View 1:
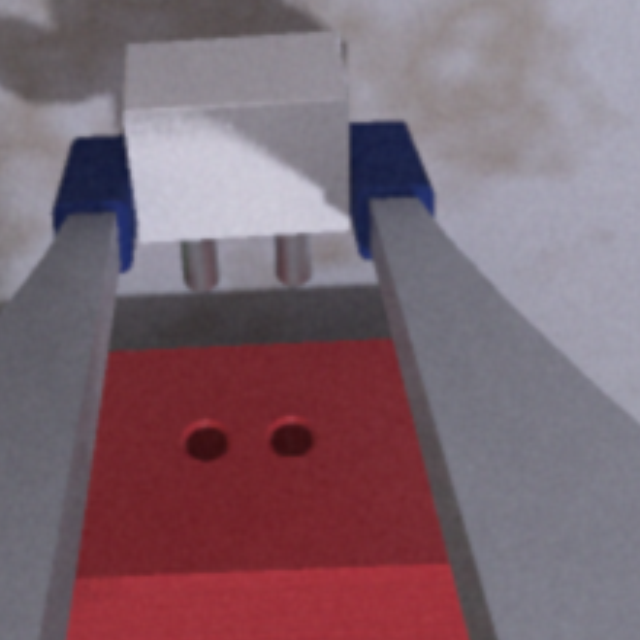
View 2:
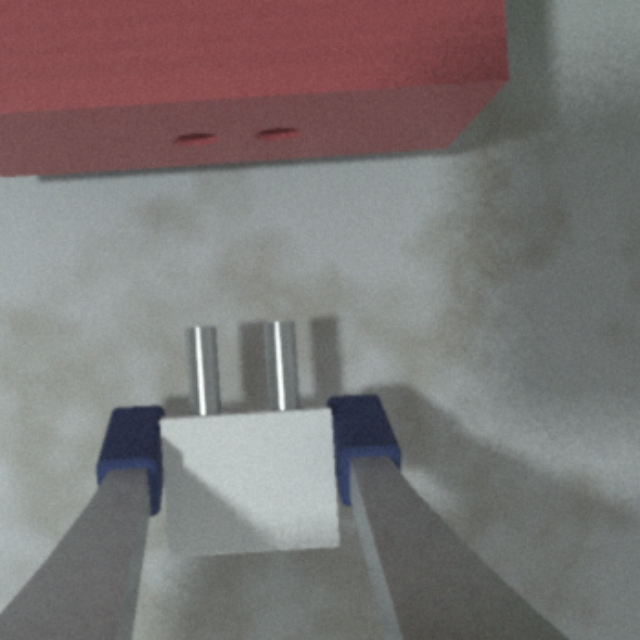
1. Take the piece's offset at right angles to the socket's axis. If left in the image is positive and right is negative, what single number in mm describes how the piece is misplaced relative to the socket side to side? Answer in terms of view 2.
+1 mm
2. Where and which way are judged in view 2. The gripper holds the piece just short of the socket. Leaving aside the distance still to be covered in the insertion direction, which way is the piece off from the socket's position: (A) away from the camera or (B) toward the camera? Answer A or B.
A
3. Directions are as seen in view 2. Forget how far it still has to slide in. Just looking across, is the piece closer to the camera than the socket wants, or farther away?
farther away
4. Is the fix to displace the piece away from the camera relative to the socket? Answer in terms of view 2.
No
